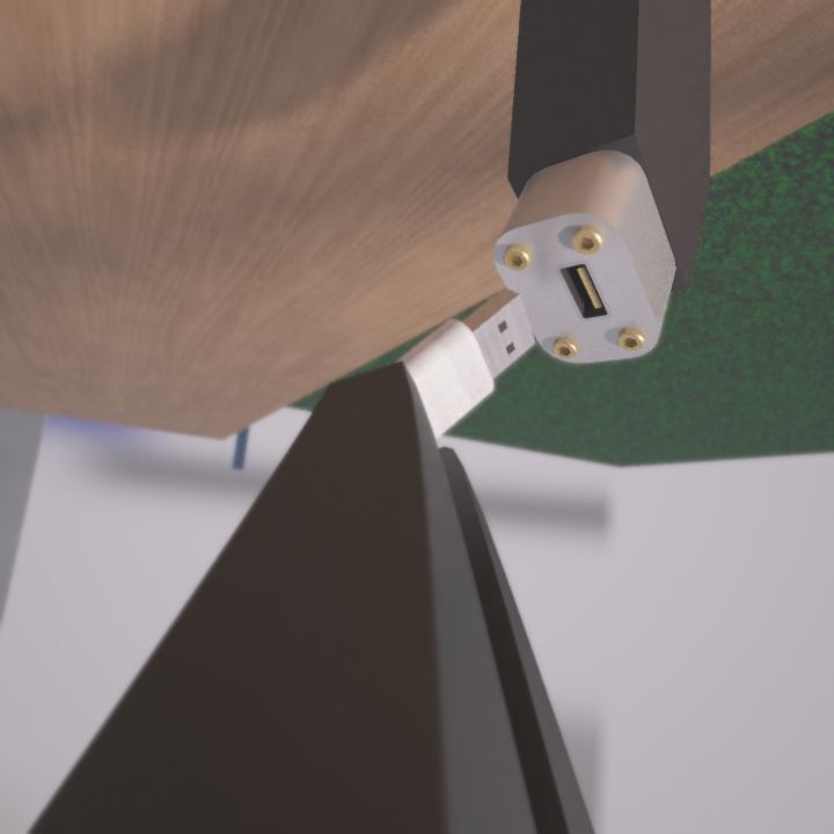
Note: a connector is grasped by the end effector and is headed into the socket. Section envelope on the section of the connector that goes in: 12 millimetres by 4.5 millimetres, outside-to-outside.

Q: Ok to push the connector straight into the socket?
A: No. Swing the connector's rear end 26 deg to the right and 14 deg toward the viewer, pivoting on its tip. Twist it 10 deg anticlockwise, as seen from its rear end. Move the connector 9.3 mm to the right and 2.9 mm toward the viewer. Then push it straight in.
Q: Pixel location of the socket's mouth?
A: [584, 292]
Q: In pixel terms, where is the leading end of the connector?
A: [520, 315]
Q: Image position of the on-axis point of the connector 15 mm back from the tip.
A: [461, 364]
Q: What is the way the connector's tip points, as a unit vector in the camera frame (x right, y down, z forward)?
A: [0.75, -0.63, 0.21]
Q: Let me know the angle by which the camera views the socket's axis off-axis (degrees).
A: 43 deg
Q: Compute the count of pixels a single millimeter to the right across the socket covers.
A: 5.5
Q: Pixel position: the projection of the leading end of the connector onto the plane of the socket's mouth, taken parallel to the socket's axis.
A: [533, 286]
